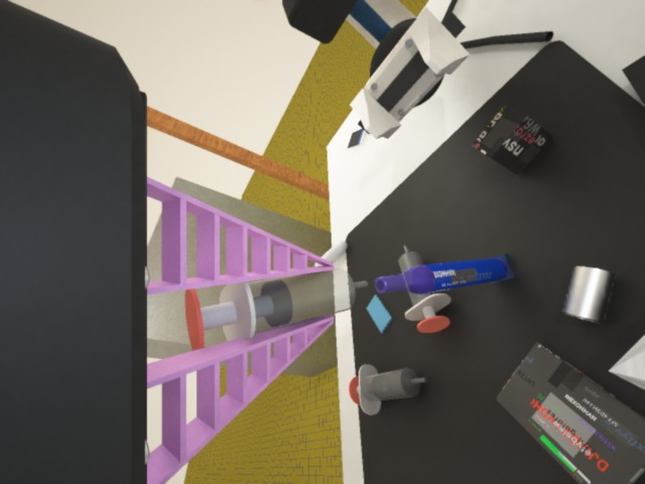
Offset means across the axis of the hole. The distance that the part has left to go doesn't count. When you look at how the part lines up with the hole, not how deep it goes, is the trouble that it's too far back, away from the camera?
Yes
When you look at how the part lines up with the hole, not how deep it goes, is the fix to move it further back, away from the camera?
No
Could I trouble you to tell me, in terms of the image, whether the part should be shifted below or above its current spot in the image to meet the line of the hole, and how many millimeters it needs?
Below, 1.7 mm
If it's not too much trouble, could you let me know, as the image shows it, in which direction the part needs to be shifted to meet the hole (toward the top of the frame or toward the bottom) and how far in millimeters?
Toward the bottom of the frame, 1.7 mm
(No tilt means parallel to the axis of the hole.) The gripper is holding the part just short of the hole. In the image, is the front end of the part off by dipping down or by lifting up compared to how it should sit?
up
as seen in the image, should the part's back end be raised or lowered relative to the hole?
it should be raised.
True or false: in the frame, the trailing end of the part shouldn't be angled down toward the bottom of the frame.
True
